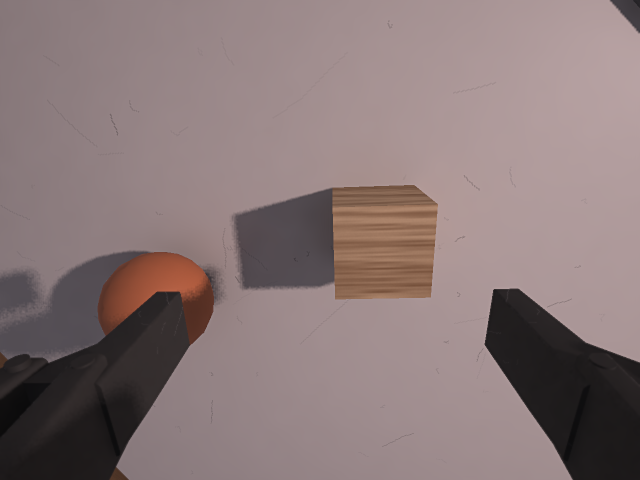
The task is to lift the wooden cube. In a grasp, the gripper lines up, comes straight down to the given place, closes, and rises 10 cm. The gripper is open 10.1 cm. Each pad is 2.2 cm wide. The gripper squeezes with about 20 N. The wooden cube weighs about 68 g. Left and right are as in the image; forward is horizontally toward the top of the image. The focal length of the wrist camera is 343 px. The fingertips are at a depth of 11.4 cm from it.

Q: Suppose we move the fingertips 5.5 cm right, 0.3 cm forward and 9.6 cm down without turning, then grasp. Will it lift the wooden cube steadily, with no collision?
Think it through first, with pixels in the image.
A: Open fingertips: (341, 228) and (514, 225)
Their height above the table: 0.9 cm
Way in: a finger hits the wooden cube at (342, 272).
Answer: No.
